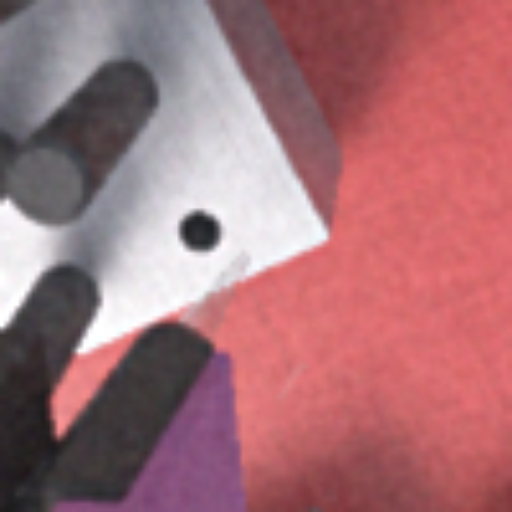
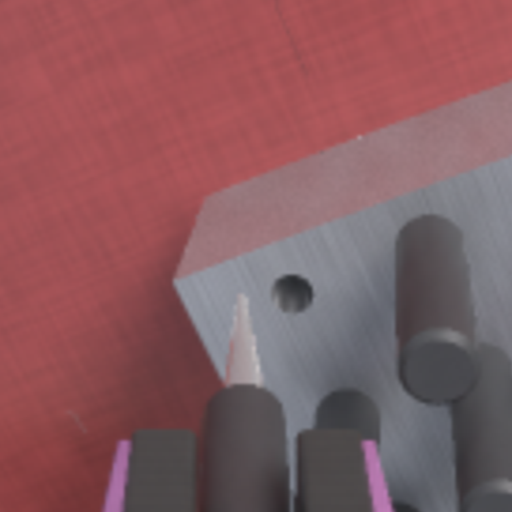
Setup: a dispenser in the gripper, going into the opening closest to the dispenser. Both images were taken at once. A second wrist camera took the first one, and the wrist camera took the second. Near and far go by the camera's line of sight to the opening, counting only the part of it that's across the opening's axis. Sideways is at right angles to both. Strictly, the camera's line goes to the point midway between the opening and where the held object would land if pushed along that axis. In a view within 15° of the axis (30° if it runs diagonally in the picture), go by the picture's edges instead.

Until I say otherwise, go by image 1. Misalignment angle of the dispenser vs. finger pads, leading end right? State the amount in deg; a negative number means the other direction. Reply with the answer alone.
0
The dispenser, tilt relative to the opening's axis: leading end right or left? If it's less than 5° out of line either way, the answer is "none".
right
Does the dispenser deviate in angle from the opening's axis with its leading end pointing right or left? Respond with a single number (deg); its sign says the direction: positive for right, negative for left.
6
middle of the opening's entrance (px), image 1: (200, 232)
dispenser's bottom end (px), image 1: (246, 255)
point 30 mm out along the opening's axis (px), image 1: (164, 314)
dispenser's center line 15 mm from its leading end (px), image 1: (220, 294)
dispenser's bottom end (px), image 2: (241, 296)
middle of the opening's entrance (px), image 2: (292, 294)
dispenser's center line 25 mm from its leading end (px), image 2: (242, 375)
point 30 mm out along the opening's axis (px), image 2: (276, 383)
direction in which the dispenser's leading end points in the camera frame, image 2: [0.00, -0.54, 0.84]
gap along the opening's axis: 5.5 mm
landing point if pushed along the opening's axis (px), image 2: (245, 282)
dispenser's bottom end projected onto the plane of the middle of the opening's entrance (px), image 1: (251, 242)
